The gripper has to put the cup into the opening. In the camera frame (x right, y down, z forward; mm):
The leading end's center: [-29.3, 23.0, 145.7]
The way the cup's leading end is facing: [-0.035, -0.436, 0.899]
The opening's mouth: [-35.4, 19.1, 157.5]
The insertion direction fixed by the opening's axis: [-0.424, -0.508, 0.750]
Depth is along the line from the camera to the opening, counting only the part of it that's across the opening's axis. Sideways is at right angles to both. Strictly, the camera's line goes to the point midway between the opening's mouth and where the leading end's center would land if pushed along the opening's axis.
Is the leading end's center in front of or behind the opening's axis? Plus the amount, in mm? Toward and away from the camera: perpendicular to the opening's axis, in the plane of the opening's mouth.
in front, 3.3 mm
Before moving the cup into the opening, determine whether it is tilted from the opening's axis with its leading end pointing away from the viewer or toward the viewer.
away
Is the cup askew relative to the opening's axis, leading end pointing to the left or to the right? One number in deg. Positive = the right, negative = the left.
21
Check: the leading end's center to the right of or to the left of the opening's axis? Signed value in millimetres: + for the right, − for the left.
1.2
